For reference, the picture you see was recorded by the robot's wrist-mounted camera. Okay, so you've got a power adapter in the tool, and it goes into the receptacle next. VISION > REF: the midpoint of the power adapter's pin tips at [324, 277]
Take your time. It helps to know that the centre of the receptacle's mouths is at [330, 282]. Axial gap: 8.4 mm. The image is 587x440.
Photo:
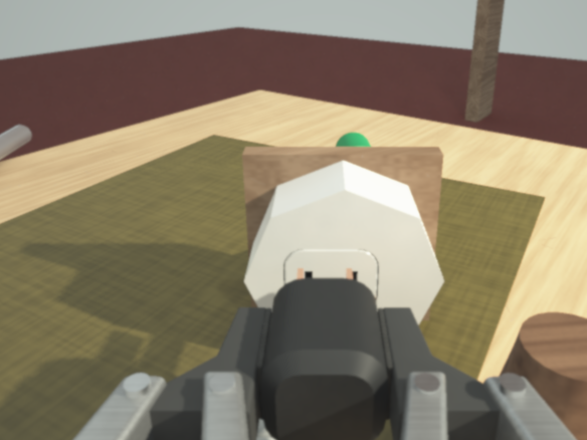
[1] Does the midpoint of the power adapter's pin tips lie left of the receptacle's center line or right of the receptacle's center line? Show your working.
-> Tip at [324, 277], receptacle at [330, 282]
Gap along the axis ≈ 8.4 mm
Pushed straight in, it lands at [324, 260]
Its miss has a component of 6.0 px left
Scale that way ≈ 3.55 px/mm
Offset = 6.0 / 3.55 = 1.7 mm
Final answer: left

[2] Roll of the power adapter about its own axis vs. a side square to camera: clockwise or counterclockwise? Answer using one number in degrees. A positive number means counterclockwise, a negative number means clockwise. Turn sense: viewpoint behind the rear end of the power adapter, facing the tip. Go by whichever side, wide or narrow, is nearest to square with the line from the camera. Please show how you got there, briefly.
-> Across its tip, its midline runs from [297, 277] to [351, 277]
Square to the camera, that would run from [297, 277] to [351, 277]
So it's rolled about 0°
Final answer: 0

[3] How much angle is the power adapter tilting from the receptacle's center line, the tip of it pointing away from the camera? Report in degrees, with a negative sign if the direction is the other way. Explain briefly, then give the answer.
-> Tip at [324, 277]
30 mm back along its center line: [324, 356]
If it were straight, that would be at [324, 356]
The difference has a component of 0.4 px toward the camera
At about 3.76 px/mm, that's 0.4 / 3.76 = 0.1 mm
Its rear end leans asin(0.1 / 30) = 0° that way
Final answer: 0

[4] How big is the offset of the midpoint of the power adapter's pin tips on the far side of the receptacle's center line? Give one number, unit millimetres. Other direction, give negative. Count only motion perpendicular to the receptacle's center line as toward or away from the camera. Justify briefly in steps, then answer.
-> Tip at [324, 277], receptacle at [330, 282]
Gap along the axis ≈ 8.4 mm
Pushed straight in, it lands at [324, 260]
Its miss has a component of 21.3 px toward the camera
Scale that way ≈ 3.04 px/mm
Offset = 21.3 / 3.04 = 7.0 mm
Final answer: -7.0

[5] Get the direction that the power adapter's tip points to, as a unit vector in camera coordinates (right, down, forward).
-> [0.00, -0.37, 0.93]
